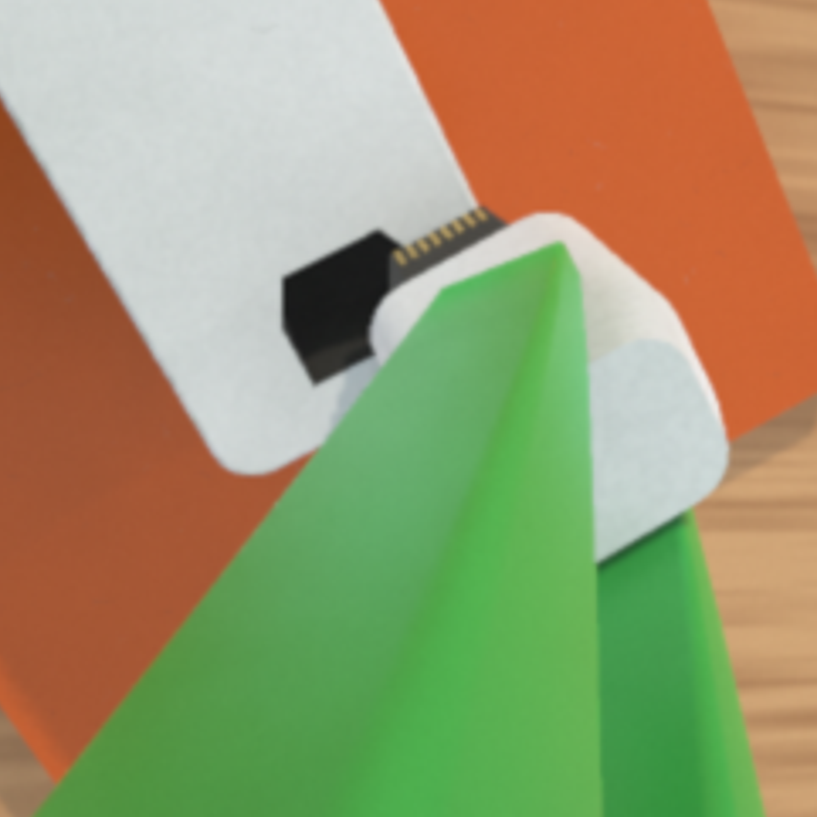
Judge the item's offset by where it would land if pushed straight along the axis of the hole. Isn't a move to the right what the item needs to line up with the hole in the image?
No
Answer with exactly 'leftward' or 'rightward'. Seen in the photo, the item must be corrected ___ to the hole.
leftward
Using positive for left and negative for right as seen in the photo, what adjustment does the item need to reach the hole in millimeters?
+8.5 mm
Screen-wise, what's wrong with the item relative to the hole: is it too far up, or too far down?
It's too far up on the screen.
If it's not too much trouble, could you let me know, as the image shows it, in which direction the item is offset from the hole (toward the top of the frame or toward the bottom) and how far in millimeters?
Toward the top of the frame, 2.2 mm
